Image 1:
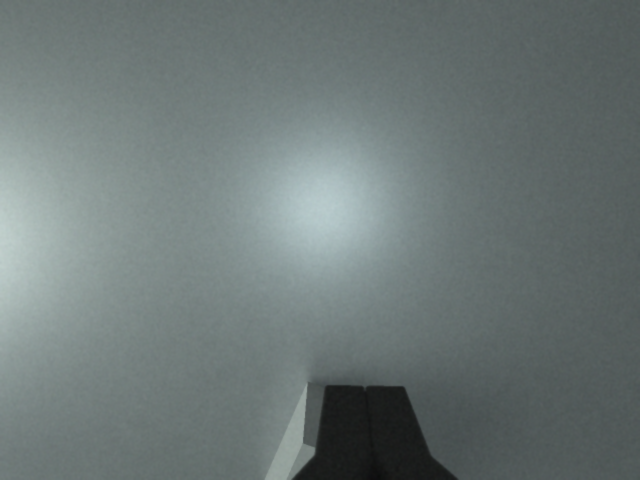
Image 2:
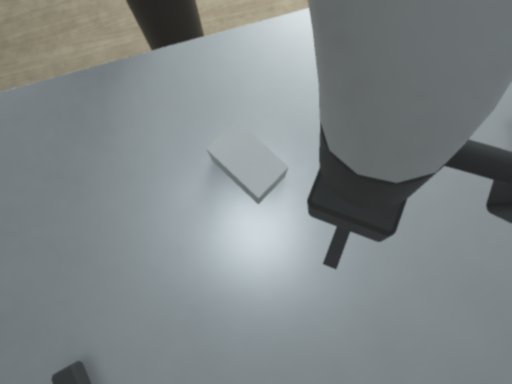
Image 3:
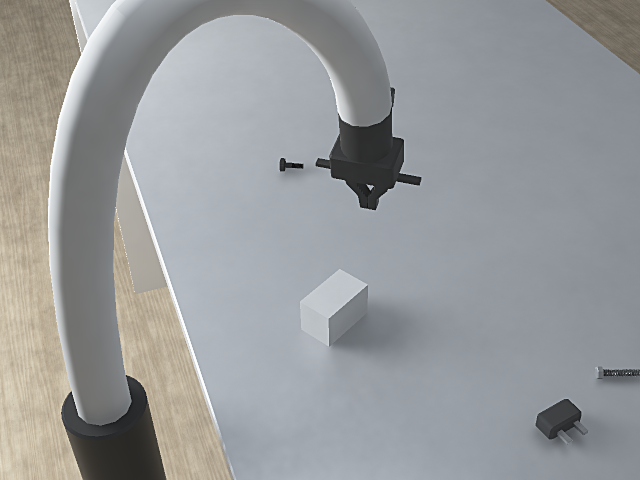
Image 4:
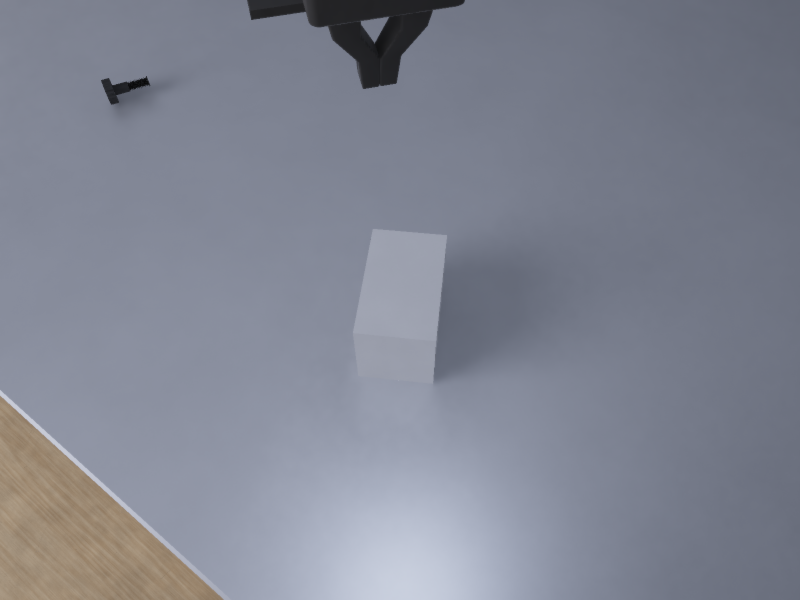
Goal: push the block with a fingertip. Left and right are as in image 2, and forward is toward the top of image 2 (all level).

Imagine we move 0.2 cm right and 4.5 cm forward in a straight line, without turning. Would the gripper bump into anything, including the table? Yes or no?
No
